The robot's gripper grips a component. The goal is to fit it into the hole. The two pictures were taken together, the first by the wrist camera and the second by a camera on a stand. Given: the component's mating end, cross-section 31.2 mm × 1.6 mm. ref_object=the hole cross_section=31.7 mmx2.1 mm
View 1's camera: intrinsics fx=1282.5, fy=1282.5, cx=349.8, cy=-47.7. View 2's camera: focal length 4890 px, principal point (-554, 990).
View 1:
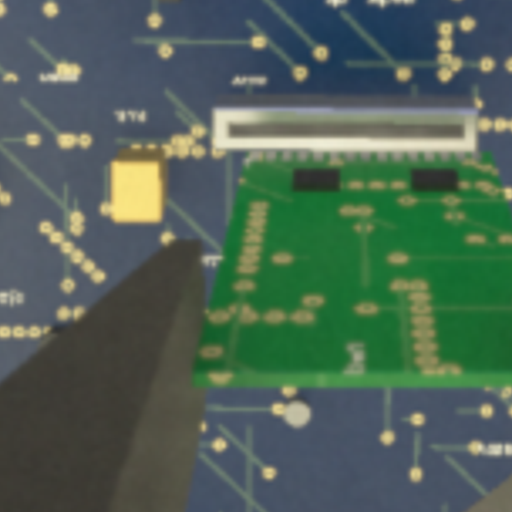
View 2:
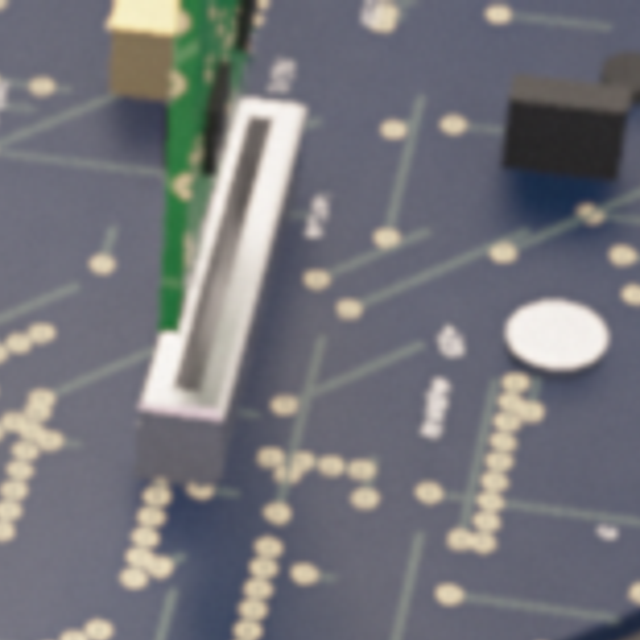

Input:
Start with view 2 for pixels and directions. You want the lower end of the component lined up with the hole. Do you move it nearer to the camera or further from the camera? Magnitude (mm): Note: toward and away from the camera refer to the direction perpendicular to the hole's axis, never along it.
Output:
Further, 2.8 mm

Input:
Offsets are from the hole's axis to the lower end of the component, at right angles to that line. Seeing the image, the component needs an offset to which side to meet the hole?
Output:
The right
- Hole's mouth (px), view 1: (345, 131)
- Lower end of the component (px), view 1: (368, 156)
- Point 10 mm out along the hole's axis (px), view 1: (345, 154)
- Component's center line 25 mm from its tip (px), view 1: (372, 229)
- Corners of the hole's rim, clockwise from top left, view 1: (227, 122), (464, 124), (464, 139), (227, 137)
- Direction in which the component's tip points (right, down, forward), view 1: [0.00, -0.16, 0.99]
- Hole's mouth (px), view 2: (224, 249)
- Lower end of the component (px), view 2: (206, 195)
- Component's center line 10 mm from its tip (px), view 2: (213, 81)
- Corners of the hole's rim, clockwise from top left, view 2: (247, 113), (276, 116), (200, 393), (170, 389)
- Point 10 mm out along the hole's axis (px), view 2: (232, 139)
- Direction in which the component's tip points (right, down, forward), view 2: [0.06, 0.67, 0.74]
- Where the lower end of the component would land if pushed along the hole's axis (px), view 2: (201, 273)
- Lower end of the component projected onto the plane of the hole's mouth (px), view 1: (368, 139)

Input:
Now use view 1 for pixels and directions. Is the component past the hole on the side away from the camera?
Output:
Yes

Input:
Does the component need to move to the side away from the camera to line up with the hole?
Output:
No
